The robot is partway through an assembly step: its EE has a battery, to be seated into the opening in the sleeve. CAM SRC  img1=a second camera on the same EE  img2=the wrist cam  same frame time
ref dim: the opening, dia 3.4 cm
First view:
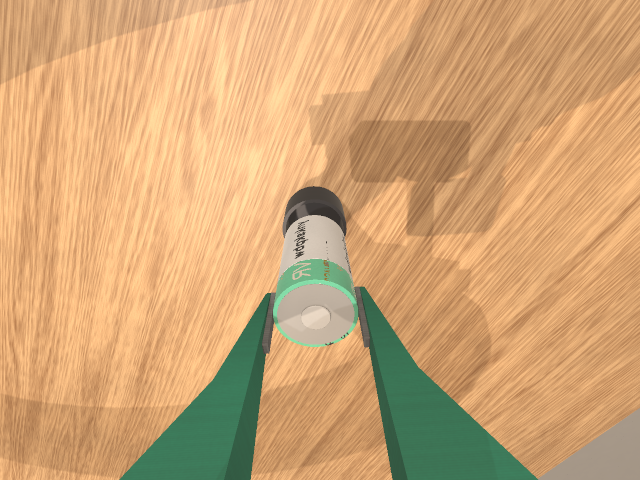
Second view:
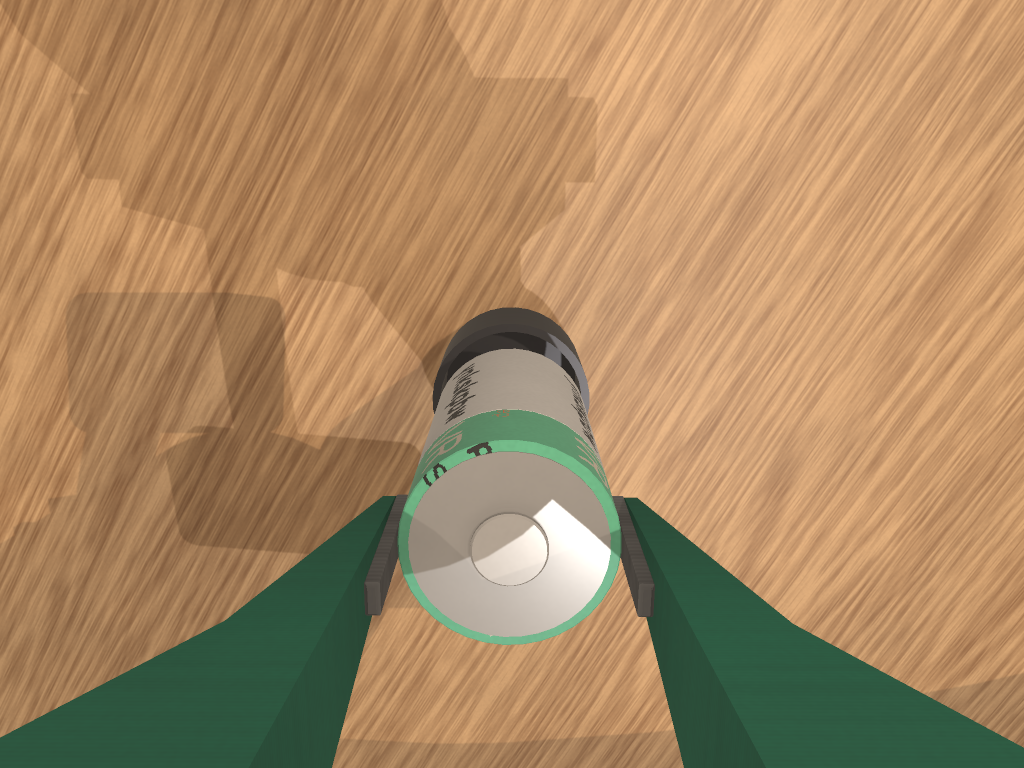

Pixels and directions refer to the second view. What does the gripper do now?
It's lined up and straight, so slide it straight in.
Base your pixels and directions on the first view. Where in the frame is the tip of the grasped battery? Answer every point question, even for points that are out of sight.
(314, 242)
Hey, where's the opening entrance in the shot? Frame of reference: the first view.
(314, 229)
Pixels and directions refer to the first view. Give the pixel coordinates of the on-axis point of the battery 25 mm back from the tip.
(315, 266)
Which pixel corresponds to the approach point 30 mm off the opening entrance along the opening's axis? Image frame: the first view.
(314, 255)
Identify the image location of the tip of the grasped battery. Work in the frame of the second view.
(510, 421)
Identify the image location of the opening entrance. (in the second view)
(511, 401)
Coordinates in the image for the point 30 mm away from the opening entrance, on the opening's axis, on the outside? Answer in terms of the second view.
(510, 441)
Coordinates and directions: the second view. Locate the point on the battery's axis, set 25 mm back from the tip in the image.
(510, 460)
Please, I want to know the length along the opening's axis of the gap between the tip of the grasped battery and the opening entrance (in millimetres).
16
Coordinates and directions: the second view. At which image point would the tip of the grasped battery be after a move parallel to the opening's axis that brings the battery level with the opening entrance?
(511, 400)
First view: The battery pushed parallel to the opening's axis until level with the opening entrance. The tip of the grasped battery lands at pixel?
(314, 230)
